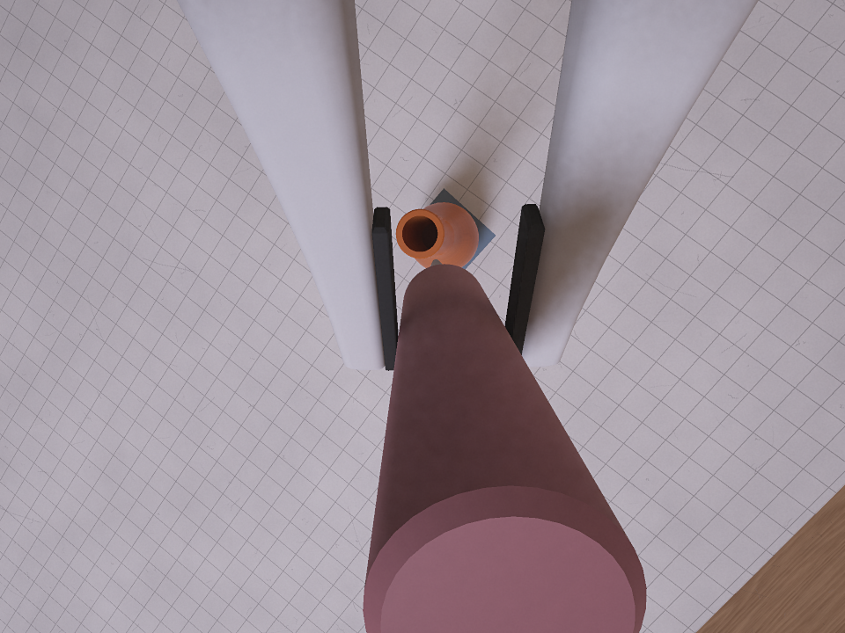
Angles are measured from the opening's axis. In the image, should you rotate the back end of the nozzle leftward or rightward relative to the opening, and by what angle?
Leftward, 7°
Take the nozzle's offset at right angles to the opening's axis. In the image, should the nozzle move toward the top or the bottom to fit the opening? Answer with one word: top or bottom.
top
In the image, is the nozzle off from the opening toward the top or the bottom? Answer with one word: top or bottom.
bottom
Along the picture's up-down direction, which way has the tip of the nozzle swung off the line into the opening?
Upward
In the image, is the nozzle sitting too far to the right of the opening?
Yes
